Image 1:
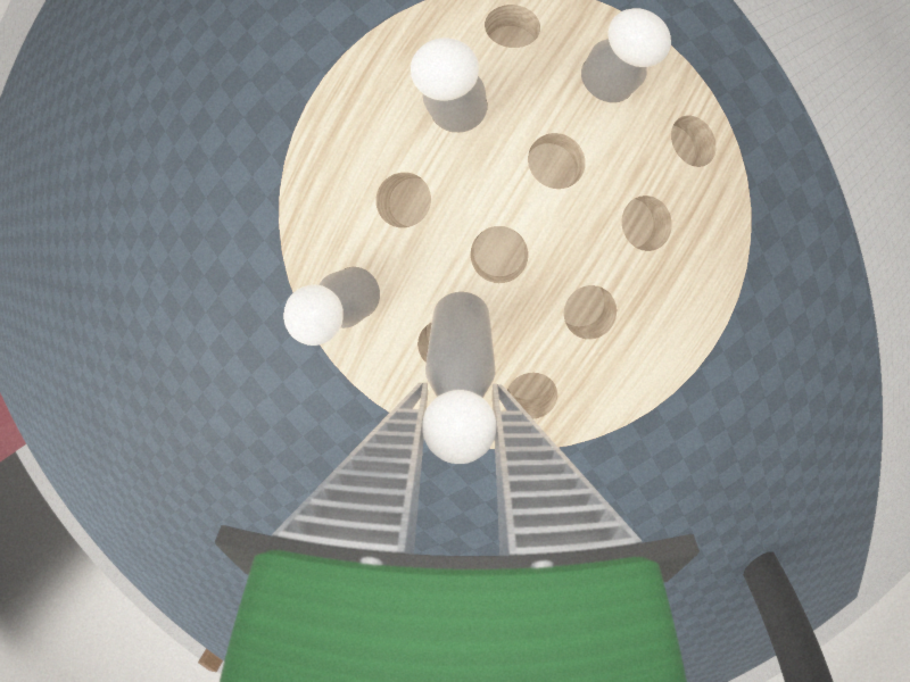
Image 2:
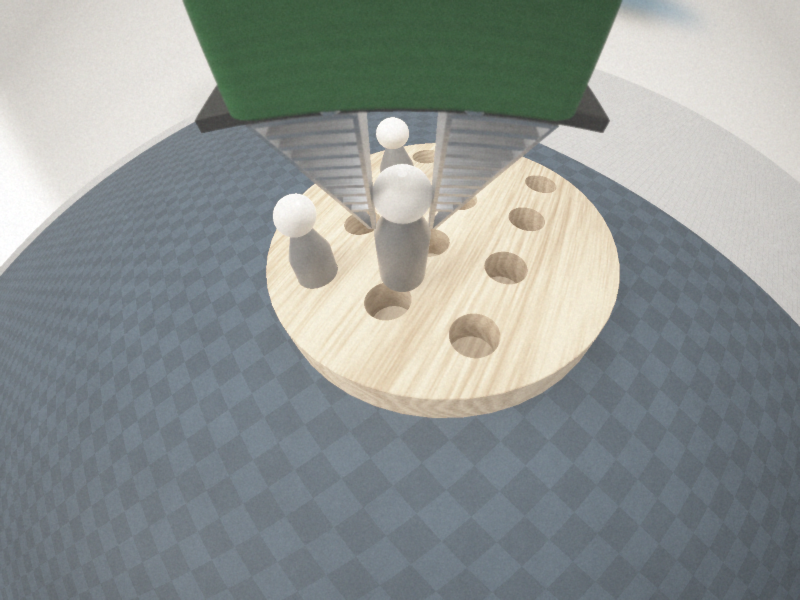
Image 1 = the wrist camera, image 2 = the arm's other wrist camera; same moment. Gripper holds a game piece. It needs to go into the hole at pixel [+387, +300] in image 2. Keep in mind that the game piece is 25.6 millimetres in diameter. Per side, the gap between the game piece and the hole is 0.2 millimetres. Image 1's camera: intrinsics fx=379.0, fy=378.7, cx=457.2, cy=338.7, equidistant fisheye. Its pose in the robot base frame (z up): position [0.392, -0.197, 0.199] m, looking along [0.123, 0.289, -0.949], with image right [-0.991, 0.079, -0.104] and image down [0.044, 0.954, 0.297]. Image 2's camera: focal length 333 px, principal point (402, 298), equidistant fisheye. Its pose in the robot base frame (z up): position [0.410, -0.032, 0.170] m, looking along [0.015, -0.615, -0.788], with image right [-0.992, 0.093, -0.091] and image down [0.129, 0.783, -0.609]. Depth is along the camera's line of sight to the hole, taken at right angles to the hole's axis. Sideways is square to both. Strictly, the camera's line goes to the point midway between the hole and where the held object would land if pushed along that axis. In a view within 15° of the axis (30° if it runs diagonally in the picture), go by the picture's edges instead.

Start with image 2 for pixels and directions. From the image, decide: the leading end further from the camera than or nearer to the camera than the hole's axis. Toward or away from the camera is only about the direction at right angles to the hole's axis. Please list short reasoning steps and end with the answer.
Image 2: leading end at (402, 271), hole at (387, 300)
Image 1: leading end at (461, 316), hole at (444, 345)
Let g be the gap along the axis, d the offset away from image 2's camera, and s the offset to the right in image 2
s ≈ 10.6 mm
In image 2 it looks 14.3 mm out along the axis: 0.62 g + 0.79 d - 0.04 s = 14.3
In image 1 it looks -15.2 mm out along the axis: 0.34 g - 0.81 d - 0.48 s = -15.2
Solving: g = 5.1 mm, d = 14.6 mm
Answer: further
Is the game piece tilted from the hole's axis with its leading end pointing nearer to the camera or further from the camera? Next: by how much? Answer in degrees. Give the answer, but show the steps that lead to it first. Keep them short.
If it were straight, the game piece would be seen about 43° from end-on
It's seen about 26° from end-on
Its rear end leans 43 - 26 = 17° nearer to the camera, so its leading end points further from the camera
Answer: 17° further
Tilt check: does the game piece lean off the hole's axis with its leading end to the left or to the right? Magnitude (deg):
3° left
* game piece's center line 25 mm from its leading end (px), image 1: (460, 348)
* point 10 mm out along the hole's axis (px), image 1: (441, 352)
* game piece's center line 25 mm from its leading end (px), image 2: (402, 248)
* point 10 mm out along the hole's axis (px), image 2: (385, 288)
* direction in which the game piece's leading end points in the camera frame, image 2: [0.00, 0.36, 0.93]
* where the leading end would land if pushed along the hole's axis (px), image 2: (403, 277)
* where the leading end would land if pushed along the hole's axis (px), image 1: (462, 313)
